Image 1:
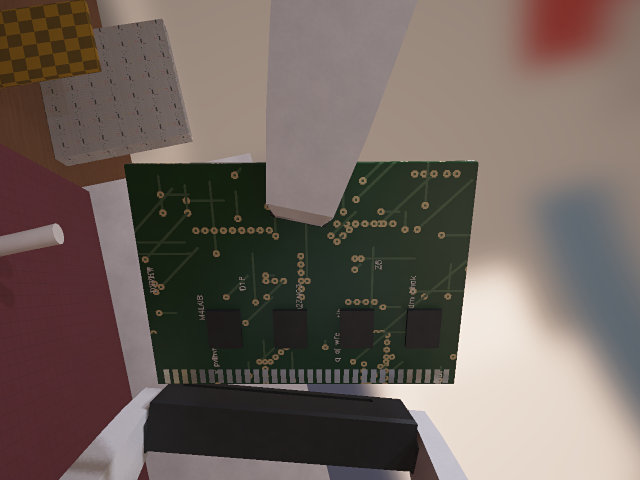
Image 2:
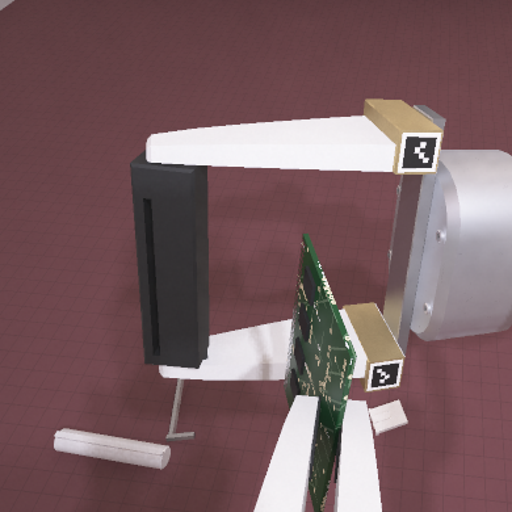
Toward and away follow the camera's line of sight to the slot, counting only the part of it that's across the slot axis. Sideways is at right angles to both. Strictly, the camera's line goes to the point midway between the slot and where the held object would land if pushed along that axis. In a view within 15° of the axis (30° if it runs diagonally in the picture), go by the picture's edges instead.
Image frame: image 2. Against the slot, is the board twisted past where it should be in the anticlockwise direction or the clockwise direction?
clockwise

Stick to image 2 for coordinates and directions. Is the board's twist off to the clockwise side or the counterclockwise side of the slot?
clockwise

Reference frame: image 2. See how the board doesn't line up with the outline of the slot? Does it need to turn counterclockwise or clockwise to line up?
counterclockwise

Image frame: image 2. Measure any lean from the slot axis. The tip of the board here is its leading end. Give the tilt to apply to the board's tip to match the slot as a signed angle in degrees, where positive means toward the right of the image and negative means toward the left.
+21°

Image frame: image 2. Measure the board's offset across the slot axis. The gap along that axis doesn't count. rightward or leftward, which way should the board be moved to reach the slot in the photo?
leftward

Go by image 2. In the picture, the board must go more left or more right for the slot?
More left

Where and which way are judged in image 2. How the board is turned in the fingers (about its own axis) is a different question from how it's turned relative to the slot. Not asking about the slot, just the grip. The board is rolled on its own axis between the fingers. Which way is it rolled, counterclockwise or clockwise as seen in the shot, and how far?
Clockwise, 3°

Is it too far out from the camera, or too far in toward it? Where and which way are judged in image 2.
Too far in toward the camera, 25.5 mm.

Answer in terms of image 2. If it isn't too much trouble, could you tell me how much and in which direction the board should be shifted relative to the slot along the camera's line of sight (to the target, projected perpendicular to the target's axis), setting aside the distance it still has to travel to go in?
25.5 mm away from the camera
